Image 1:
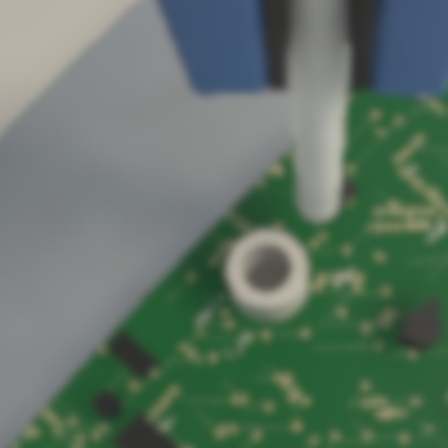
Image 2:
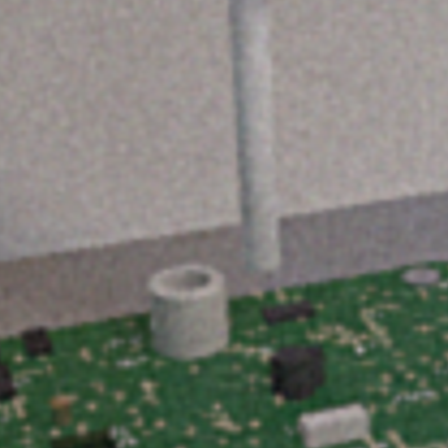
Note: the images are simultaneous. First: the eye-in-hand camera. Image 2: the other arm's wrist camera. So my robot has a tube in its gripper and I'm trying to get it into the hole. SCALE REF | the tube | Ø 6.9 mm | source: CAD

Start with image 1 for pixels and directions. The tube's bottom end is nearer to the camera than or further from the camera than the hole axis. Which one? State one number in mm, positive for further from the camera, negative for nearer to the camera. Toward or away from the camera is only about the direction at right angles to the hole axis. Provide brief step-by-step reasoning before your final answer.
Image 1: tip at (318, 202), hole at (266, 268)
Image 2: tip at (261, 263), hole at (186, 280)
Let g be the gap along the axis, d the offset away from image 1's camera, and s the offset to the right in image 1
s ≈ 9.8 mm
In image 1 it looks 9.8 mm out along the axis: 0.25 g + 0.96 d - 0.1 s = 9.8
In image 2 it looks 2.1 mm out along the axis: 0.91 g + 0.36 d - 0.2 s = 2.1
Solving: g = 0.0 mm, d = 11.2 mm
=> 11.2
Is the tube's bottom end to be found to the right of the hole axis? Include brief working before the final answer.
Tip at (318, 202), hole at (266, 268)
Gap along the axis ≈ 0.1 mm
Pushed straight in, it lands at (318, 203)
Its miss has a component of 57.0 px to the right
Scale that way ≈ 5.8 px/mm
Offset = 57.0 / 5.8 = 9.8 mm
=> Yes
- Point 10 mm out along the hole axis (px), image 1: (263, 253)
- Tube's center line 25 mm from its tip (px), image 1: (318, 153)
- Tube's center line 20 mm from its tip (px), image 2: (256, 162)
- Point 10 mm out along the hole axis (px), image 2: (182, 229)
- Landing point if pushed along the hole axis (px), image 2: (261, 264)
